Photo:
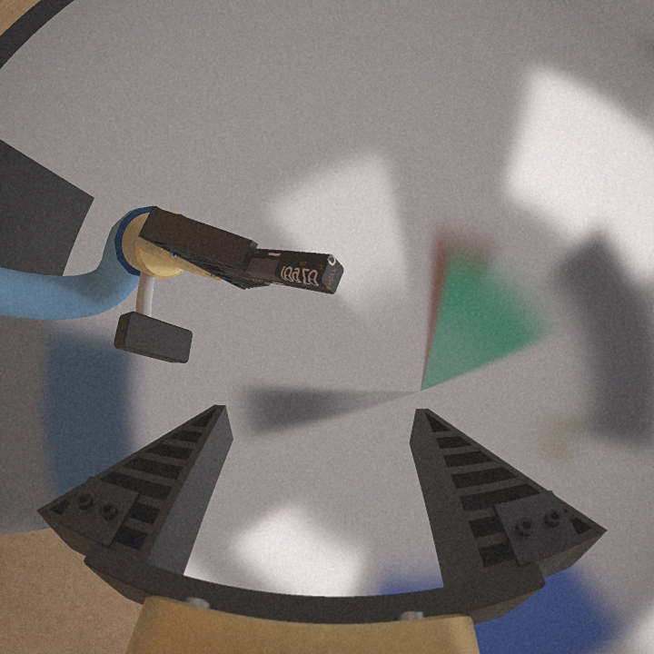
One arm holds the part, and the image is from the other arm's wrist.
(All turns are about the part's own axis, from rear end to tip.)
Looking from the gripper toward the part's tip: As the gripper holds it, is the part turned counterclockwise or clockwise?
Counterclockwise
